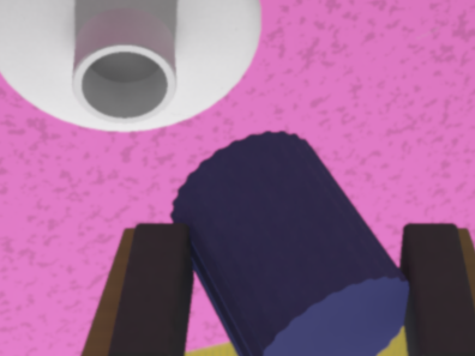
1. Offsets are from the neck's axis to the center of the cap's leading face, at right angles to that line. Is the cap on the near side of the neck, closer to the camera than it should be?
Yes

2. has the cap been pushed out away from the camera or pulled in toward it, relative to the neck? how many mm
pulled in toward the camera, 0.7 mm

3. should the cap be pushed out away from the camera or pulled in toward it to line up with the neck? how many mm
pushed out away from the camera, 0.7 mm

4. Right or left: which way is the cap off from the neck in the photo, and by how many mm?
Right, 19.6 mm

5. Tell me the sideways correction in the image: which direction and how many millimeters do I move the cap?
Left, 19.6 mm

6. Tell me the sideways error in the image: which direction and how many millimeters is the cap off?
Right, 19.6 mm

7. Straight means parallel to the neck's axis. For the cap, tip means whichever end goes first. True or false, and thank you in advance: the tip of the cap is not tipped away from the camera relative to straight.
True

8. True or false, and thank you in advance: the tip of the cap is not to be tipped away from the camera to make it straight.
False

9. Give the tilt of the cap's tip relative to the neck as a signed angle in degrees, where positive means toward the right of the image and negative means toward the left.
-19.3°

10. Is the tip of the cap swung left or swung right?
It's swung left.
